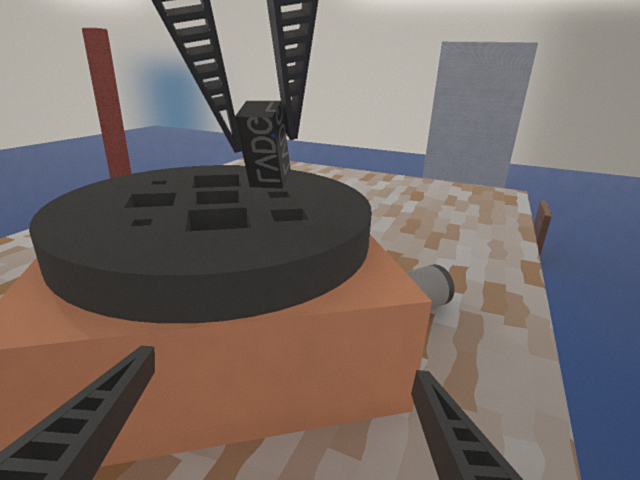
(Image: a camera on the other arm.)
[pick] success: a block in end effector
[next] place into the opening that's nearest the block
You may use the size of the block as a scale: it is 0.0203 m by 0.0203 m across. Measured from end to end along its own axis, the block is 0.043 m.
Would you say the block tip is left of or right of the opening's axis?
left

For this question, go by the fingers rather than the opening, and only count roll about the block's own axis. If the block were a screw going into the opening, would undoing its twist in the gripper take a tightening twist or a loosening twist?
It would take a loosening twist of 29 degrees.

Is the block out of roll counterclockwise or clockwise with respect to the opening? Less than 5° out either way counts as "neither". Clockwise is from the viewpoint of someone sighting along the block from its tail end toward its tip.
clockwise

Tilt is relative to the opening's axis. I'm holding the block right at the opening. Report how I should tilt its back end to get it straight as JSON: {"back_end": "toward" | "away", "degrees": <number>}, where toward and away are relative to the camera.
{"back_end": "away", "degrees": 18}
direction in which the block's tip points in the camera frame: [0.07, 0.73, 0.68]
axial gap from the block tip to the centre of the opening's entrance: 23.0 mm

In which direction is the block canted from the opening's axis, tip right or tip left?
right
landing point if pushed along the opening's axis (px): (271, 214)
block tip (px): (270, 178)
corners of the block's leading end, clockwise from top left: (259, 168), (290, 169), (283, 188), (249, 187)
